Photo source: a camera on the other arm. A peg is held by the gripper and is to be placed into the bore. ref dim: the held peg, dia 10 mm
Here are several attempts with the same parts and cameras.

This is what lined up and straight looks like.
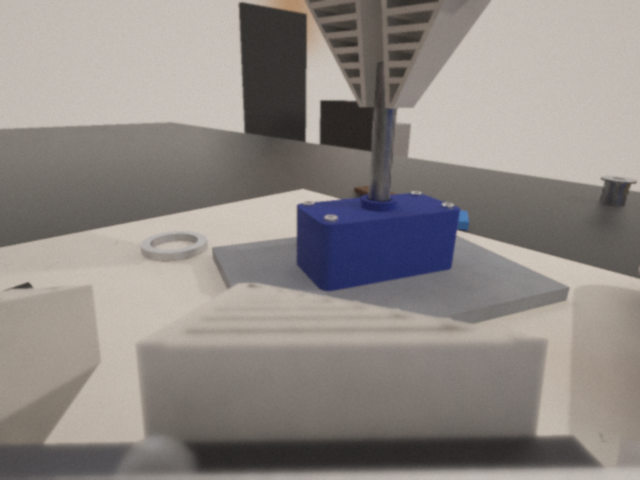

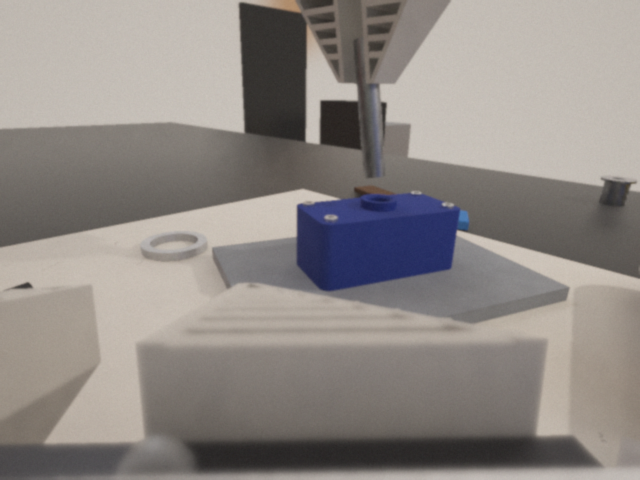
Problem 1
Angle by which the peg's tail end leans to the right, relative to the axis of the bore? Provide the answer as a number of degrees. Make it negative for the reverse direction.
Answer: -8
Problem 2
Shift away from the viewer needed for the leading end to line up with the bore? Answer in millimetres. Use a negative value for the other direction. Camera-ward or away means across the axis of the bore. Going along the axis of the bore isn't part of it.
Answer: 1.1
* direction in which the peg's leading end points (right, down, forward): [0.10, 0.97, 0.23]

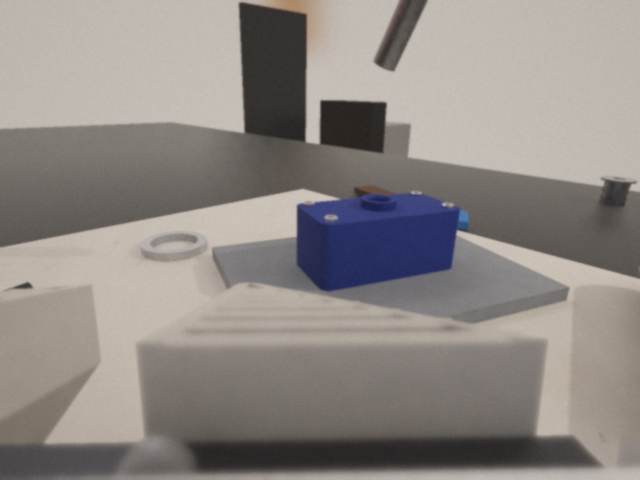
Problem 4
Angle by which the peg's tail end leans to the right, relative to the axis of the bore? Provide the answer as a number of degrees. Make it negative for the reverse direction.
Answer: 22
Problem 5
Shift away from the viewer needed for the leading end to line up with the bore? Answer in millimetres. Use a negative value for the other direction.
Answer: 2.9
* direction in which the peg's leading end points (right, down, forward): [-0.34, 0.70, 0.63]

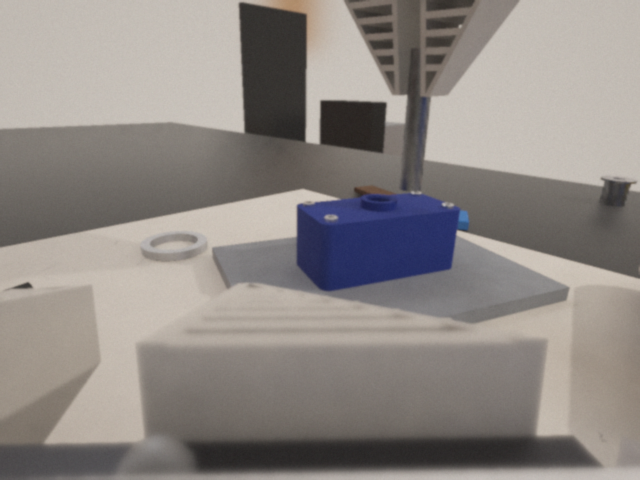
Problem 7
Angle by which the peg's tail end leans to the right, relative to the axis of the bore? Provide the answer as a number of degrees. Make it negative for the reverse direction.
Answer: 0
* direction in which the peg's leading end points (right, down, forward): [0.00, 0.92, 0.39]

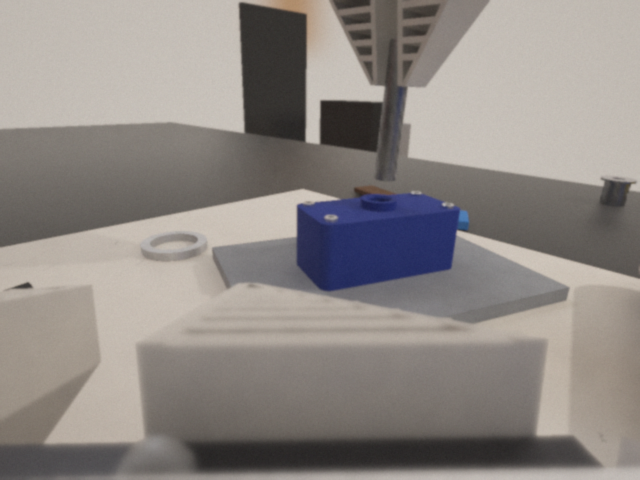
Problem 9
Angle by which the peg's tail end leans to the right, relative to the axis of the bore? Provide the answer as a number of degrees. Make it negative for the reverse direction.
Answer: 3
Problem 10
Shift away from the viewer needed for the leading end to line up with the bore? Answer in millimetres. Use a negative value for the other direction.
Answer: -3.3
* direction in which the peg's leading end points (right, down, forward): [-0.06, 0.92, 0.39]

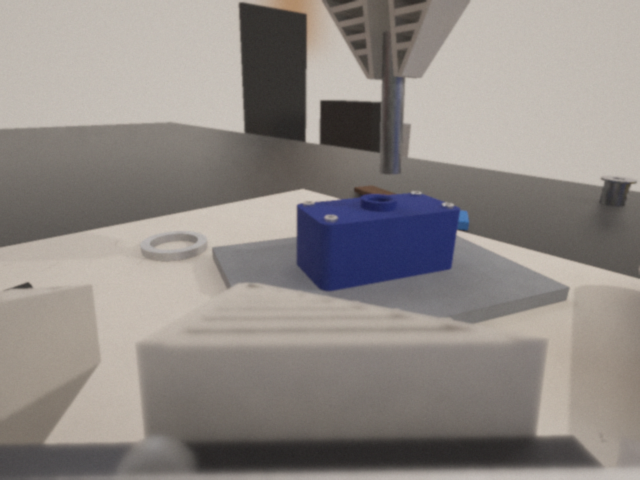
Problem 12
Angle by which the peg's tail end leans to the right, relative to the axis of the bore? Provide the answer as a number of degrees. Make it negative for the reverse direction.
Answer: -3
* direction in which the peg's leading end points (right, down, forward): [0.02, 0.96, 0.29]

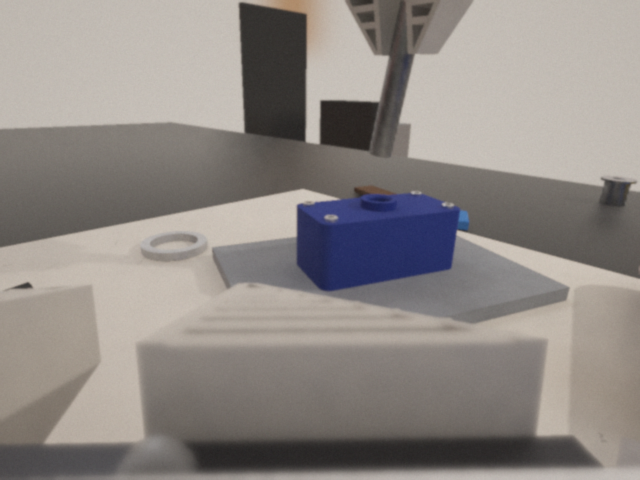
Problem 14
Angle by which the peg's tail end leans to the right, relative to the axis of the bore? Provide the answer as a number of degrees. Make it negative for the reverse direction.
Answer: 8
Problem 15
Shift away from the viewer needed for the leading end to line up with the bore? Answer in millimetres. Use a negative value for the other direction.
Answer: 3.5
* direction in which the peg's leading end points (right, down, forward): [-0.14, 0.87, 0.47]

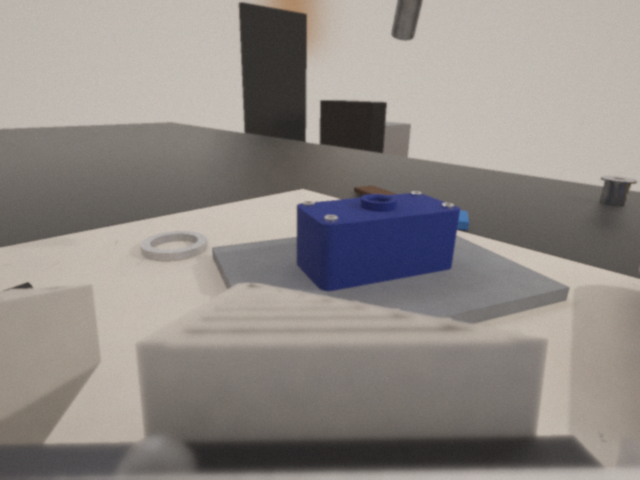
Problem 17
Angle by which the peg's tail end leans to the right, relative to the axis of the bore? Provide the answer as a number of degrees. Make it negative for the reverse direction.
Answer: 7
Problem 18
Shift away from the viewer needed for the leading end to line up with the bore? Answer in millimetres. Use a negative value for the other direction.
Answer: -6.9
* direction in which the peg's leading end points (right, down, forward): [-0.05, 0.60, 0.80]
